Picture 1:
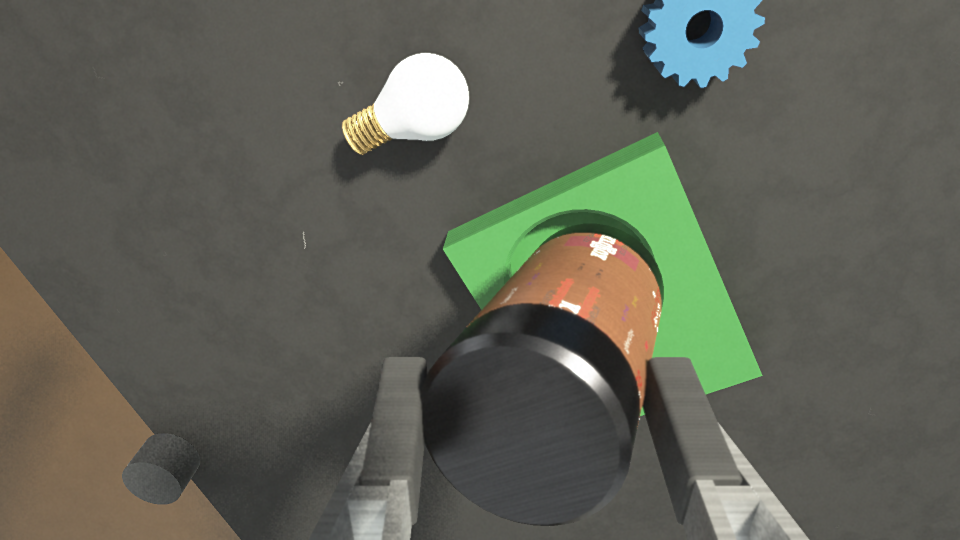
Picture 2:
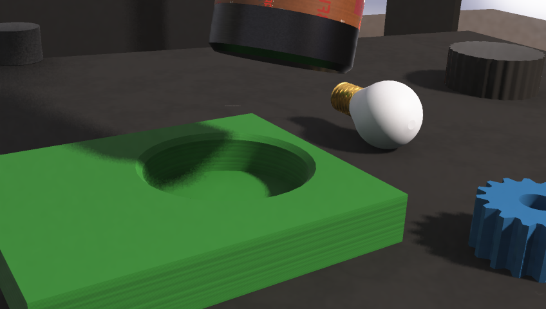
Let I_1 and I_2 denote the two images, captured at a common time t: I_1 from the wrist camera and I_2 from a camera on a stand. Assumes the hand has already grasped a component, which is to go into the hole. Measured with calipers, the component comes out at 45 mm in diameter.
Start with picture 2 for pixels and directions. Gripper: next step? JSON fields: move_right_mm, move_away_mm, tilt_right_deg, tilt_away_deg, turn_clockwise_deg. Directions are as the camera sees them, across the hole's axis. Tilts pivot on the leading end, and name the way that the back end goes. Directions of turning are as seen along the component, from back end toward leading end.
{"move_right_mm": -16.1, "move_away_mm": 0.9, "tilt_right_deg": -8, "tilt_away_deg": -15, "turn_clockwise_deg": 0}

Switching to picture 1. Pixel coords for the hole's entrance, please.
(579, 278)

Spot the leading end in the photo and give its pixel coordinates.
(593, 288)

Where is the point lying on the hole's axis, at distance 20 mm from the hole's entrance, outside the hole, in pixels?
(581, 306)

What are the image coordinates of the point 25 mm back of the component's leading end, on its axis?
(578, 317)

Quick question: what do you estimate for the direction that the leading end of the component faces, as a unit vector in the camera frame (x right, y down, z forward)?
[0.34, -0.32, 0.89]

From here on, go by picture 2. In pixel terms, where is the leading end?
(279, 62)

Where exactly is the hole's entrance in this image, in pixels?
(226, 162)

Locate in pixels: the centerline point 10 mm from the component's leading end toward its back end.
(285, 30)

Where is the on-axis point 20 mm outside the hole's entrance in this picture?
(227, 104)

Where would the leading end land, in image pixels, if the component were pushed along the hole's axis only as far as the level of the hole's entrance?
(275, 164)

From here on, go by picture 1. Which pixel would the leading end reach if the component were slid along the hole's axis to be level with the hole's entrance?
(587, 242)

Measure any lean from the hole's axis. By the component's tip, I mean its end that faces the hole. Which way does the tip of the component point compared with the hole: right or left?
Right

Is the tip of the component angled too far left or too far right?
Too far right

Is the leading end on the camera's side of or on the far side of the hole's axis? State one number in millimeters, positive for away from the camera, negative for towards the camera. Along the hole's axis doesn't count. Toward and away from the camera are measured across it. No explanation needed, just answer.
-15.5

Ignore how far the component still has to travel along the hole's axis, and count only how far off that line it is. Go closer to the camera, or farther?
Farther.
